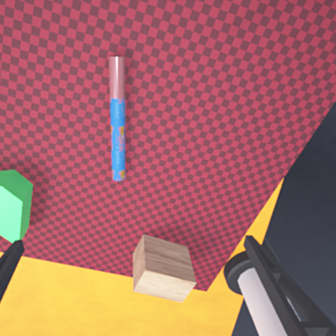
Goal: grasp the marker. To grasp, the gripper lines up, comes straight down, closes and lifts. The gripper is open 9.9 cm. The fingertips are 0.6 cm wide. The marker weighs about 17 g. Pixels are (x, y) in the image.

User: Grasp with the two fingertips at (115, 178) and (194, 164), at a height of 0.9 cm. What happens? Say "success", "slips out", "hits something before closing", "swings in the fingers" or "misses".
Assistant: hits something before closing
